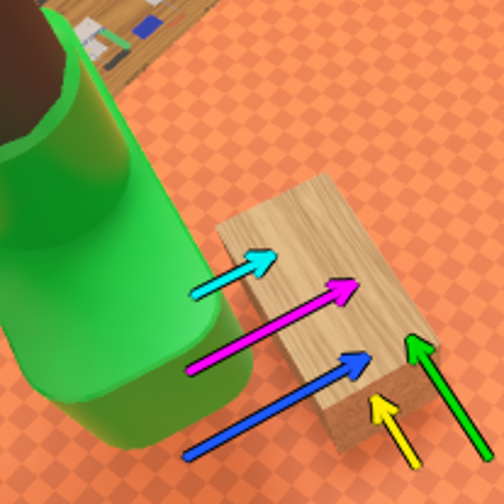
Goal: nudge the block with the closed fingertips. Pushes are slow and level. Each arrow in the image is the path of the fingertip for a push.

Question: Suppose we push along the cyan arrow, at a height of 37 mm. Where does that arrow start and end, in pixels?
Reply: From [194, 295] to [270, 255]

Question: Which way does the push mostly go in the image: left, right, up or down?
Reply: right

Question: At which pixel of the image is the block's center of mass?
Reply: [333, 316]

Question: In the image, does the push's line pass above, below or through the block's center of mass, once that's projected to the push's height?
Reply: Above it

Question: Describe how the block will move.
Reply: It slides, and turns clockwise by about 20° (seen from above).
